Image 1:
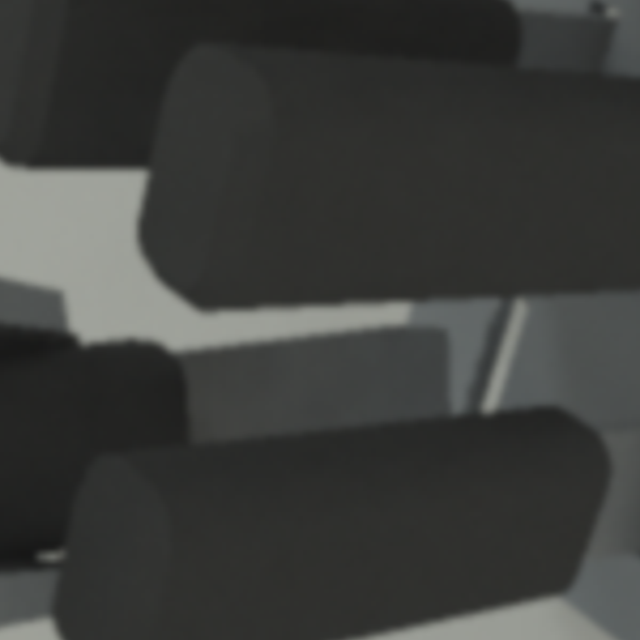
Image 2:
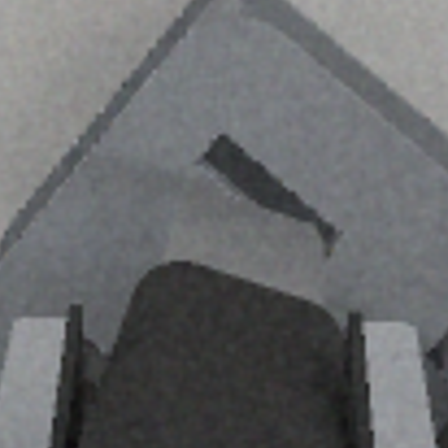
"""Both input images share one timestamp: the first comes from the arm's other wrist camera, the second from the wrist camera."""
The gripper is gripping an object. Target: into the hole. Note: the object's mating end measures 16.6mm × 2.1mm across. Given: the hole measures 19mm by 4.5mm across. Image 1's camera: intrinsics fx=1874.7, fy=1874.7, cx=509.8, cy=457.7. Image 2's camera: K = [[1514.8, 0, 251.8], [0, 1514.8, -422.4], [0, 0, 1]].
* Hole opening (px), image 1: [491, 367]
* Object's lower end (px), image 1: [447, 387]
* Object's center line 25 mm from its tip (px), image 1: [282, 413]
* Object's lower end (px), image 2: [254, 209]
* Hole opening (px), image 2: [269, 199]
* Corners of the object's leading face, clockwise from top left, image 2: [196, 186], [314, 224], [311, 233], [194, 194]
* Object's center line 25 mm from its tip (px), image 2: [241, 285]
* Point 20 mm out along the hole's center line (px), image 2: [269, 260]
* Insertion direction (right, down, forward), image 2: [0.01, 0.08, 1.00]
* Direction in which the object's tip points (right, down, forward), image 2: [0.05, 0.11, 0.99]
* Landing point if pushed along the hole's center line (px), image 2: [254, 190]
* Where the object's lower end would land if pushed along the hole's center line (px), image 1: [488, 383]
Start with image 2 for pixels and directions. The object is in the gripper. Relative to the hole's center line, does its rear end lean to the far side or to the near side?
Near side
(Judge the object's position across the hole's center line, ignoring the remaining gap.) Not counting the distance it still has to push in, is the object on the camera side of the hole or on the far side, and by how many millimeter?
On the camera side, 1 mm.
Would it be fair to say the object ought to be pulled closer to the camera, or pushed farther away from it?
pushed
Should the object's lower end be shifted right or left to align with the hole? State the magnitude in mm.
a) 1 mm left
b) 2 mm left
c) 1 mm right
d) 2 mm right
d
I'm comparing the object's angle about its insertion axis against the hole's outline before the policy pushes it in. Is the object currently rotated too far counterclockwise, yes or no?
Yes.
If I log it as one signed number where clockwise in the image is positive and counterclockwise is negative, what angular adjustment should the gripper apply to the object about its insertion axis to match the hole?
23°
